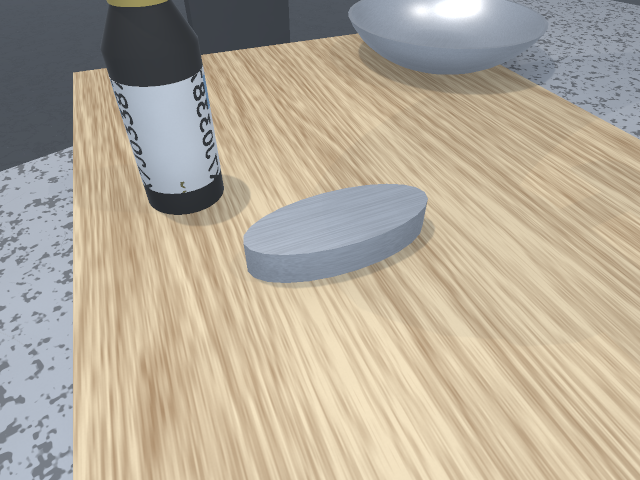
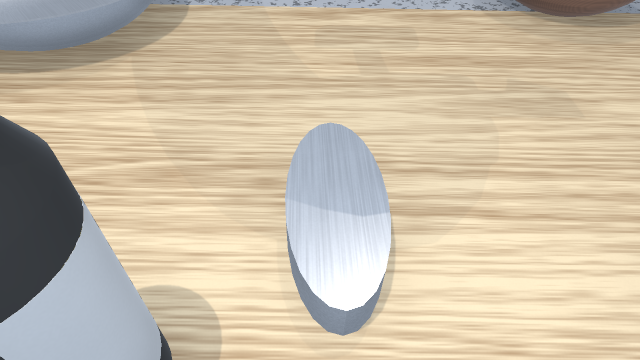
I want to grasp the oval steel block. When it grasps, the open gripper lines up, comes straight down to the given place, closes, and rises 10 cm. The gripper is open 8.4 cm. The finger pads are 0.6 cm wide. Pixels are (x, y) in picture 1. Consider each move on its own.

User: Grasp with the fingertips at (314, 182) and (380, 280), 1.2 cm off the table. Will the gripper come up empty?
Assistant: No

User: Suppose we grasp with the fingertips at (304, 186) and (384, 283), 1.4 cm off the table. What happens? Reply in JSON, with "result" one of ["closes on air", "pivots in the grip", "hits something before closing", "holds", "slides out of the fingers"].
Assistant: {"result": "holds"}

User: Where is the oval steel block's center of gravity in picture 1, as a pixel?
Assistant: (339, 230)

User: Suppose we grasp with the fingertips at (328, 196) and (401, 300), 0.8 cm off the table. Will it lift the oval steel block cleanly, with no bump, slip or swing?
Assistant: Yes.

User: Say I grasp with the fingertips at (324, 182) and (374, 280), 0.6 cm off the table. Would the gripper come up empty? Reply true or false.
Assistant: false

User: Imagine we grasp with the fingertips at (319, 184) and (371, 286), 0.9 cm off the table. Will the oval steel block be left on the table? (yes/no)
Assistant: no

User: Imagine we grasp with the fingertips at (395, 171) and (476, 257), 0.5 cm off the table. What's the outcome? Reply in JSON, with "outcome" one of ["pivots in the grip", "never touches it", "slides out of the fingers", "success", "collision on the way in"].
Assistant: {"outcome": "never touches it"}

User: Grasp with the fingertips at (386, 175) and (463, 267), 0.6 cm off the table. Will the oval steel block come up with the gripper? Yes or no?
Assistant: No

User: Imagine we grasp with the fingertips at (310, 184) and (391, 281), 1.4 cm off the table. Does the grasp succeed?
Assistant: Yes
